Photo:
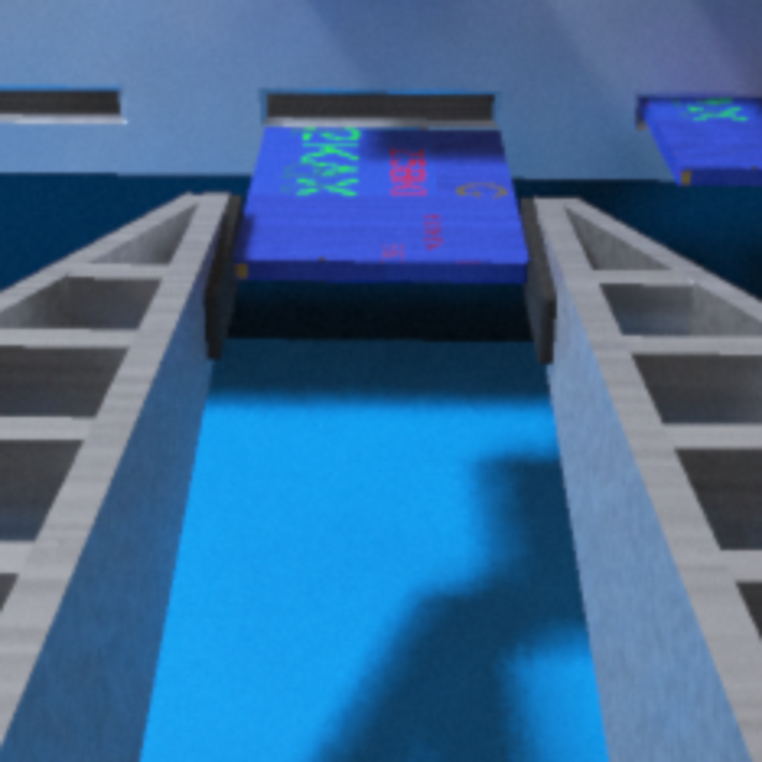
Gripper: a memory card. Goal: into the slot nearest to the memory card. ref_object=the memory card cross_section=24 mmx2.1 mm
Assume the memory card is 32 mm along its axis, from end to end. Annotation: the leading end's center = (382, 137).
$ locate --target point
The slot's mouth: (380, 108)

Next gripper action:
It's lined up and straight, so push it straight in.

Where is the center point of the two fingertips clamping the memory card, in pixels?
(381, 226)

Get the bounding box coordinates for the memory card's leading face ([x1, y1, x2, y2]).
[265, 126, 500, 149]

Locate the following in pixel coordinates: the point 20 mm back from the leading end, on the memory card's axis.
(381, 213)

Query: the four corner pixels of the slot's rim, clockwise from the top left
(265, 94), (494, 96), (493, 122), (266, 119)

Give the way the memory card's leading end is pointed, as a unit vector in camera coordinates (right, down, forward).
[0.00, -0.42, 0.91]

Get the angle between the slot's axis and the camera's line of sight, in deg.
19°

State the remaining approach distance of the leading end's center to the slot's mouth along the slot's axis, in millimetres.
9.7 mm

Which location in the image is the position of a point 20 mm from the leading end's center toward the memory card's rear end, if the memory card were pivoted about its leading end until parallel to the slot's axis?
(381, 213)

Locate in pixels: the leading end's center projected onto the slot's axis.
(379, 138)

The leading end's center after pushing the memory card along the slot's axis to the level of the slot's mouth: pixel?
(382, 107)

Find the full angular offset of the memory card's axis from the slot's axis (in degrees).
0°
